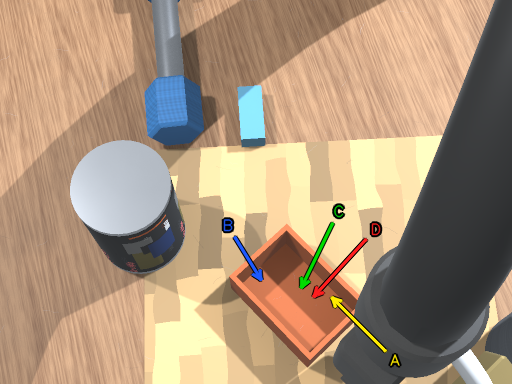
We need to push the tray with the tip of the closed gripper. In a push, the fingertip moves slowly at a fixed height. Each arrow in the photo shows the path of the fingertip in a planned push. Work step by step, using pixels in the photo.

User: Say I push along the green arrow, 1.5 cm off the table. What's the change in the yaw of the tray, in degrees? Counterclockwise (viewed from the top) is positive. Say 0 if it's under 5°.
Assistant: Center of mass: [296, 296]
Path: [332, 223] to [301, 286]
The line of the push goes through the center of mass.
That leaves almost no lever to turn it.
Answer: 0
